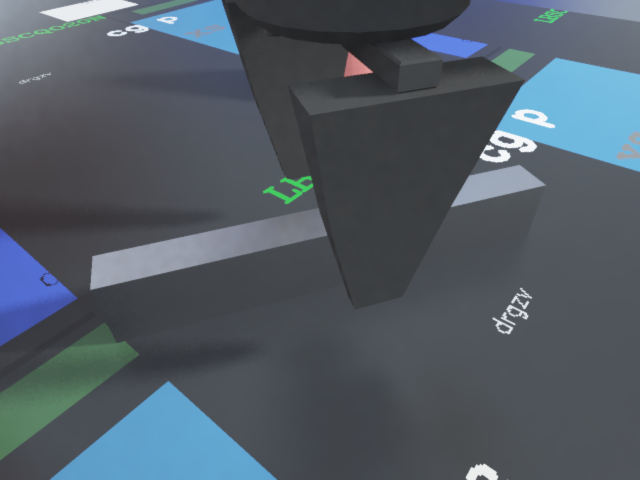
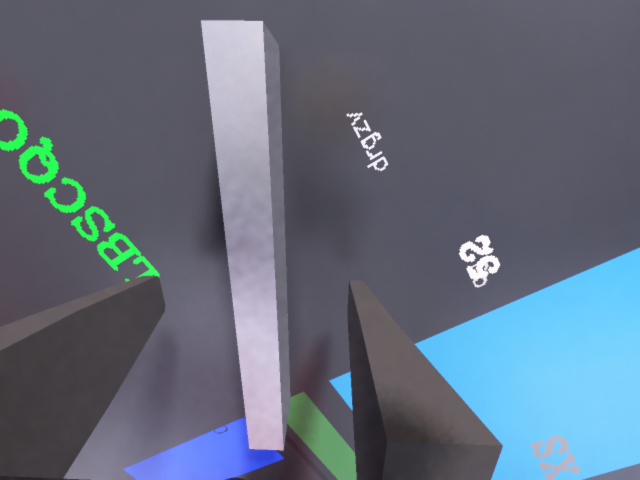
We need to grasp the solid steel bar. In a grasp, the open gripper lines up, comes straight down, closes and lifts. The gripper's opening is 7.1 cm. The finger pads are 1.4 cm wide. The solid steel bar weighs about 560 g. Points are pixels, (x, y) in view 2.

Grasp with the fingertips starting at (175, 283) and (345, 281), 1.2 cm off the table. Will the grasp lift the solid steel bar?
Yes
